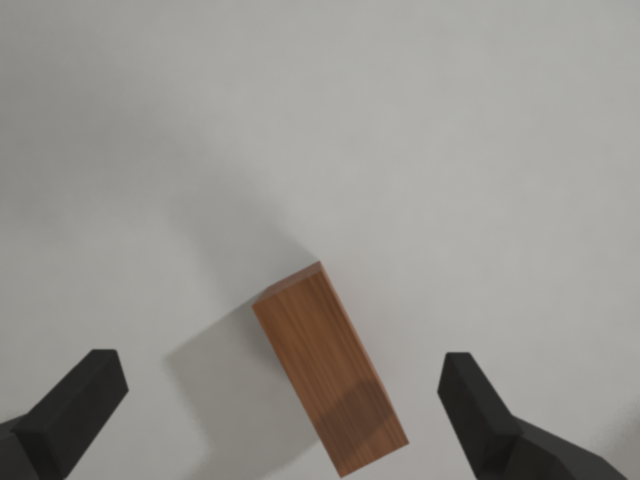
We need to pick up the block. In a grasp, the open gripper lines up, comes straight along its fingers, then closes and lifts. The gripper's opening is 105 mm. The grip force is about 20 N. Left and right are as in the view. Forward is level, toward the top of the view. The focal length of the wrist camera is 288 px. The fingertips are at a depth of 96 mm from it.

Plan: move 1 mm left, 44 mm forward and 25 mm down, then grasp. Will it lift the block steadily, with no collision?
No.

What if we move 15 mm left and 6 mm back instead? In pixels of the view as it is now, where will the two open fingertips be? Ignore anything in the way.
[78, 390] and [395, 392]
